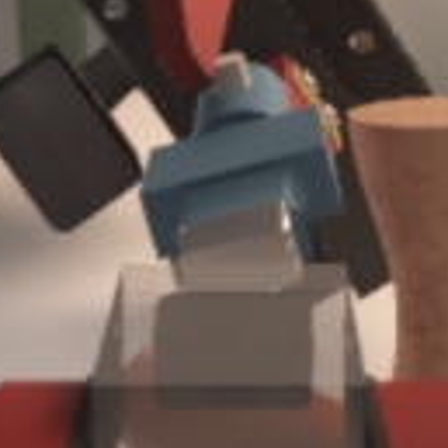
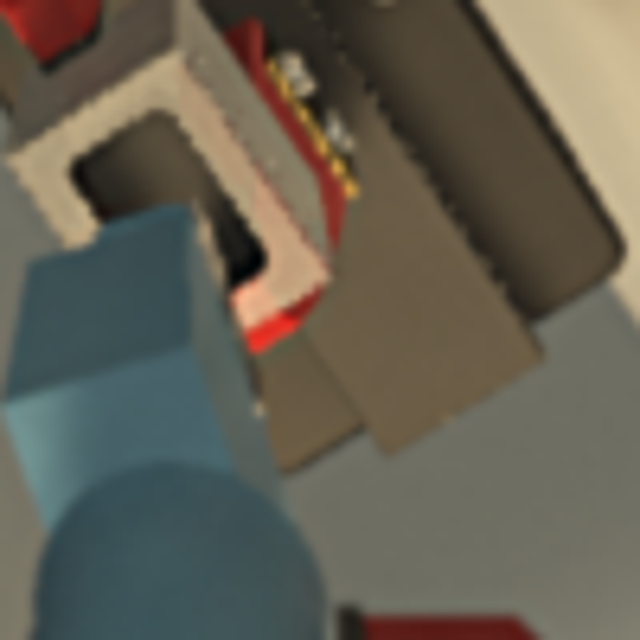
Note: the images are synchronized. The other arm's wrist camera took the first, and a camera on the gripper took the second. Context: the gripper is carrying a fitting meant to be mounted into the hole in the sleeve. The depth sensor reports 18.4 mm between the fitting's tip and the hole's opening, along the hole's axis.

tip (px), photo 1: (238, 269)
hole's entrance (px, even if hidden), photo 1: (234, 337)
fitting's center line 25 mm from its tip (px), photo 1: (241, 194)
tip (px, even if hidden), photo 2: (179, 302)
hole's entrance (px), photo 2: (168, 216)
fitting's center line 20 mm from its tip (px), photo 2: (180, 427)
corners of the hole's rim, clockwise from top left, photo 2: (62, 168), (162, 103), (274, 265), (174, 328)
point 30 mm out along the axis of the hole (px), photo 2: (165, 374)
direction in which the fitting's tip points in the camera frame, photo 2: [0.02, -0.18, 0.98]
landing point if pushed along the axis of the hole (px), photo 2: (179, 213)
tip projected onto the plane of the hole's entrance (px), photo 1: (236, 345)

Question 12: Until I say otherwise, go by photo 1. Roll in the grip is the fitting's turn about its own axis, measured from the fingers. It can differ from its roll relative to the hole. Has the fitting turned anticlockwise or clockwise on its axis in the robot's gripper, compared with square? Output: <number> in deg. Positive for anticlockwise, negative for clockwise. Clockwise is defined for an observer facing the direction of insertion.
18

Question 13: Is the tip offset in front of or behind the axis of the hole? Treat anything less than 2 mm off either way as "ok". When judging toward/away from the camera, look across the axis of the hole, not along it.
ok

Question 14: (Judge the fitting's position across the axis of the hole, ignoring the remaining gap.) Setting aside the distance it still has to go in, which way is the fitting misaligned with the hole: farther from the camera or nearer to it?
Farther

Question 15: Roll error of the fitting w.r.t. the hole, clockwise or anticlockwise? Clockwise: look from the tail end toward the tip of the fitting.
clockwise

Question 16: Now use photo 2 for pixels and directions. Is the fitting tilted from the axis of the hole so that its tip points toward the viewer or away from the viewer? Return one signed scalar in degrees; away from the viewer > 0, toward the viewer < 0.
0
